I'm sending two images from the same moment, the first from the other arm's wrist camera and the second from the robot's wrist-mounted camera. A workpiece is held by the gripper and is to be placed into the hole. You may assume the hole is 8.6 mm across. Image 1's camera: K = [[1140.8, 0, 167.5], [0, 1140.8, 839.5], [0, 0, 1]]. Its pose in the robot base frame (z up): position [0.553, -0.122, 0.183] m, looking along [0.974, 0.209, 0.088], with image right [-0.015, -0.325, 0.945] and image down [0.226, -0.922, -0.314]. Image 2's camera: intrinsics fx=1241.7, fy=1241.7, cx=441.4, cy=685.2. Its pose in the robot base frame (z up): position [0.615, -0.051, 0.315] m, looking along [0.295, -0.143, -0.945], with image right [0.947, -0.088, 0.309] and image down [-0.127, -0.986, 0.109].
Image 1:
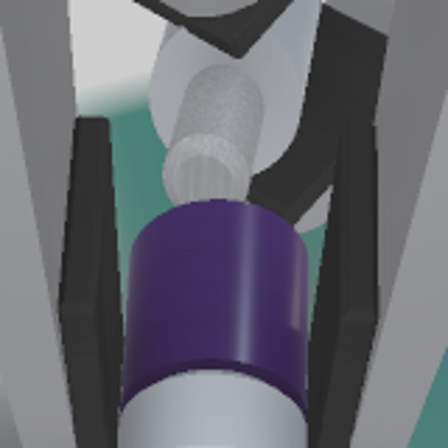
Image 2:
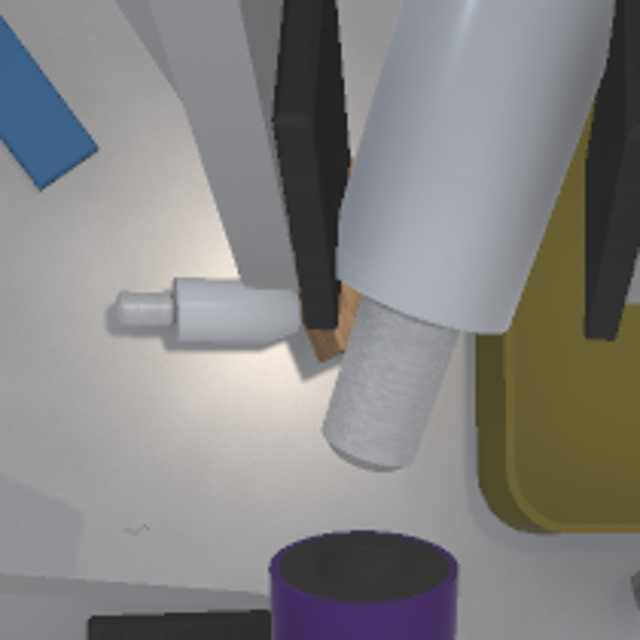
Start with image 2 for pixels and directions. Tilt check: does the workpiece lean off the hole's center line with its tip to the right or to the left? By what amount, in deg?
left, 17°

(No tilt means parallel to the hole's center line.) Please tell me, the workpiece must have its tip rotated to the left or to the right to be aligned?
To the right.

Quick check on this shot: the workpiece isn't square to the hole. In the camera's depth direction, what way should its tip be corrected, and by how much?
Toward the camera, 3°

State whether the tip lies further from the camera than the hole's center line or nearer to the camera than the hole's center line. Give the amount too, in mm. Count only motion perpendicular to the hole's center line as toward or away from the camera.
further, 1.7 mm

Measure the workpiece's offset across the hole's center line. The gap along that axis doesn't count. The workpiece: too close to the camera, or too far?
Too far

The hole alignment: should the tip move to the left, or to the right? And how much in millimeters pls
0.0 mm
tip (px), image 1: (204, 186)
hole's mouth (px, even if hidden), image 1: (218, 268)
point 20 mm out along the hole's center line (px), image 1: (226, 84)
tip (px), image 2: (364, 456)
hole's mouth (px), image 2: (364, 565)
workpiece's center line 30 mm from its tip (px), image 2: (490, 76)
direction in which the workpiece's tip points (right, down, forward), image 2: [-0.33, 0.82, 0.48]
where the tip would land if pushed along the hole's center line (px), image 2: (364, 558)
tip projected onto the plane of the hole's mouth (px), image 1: (200, 271)
